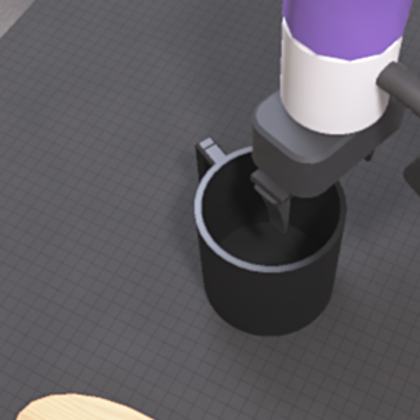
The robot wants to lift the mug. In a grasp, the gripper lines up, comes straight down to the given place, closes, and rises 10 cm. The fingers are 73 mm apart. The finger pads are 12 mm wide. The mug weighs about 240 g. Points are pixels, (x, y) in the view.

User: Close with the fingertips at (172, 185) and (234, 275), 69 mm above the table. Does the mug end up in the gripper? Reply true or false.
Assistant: false
